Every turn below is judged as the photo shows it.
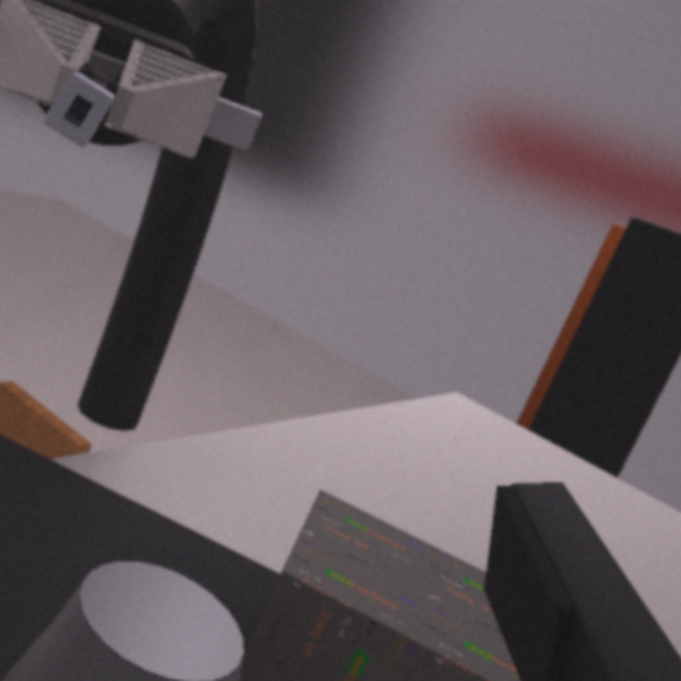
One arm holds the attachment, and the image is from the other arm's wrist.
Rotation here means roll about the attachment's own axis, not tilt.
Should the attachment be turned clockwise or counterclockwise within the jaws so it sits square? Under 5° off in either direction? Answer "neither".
counterclockwise
